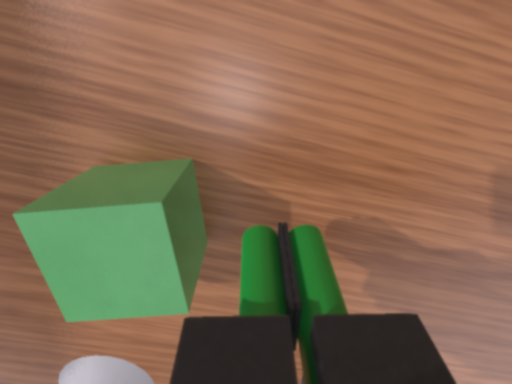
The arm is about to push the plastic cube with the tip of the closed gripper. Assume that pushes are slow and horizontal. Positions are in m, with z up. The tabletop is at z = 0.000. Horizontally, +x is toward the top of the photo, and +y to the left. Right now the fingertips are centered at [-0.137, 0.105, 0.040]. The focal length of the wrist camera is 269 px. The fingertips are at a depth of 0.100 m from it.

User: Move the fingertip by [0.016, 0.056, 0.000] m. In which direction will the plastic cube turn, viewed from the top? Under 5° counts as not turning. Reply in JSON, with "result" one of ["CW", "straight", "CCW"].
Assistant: {"result": "CCW"}
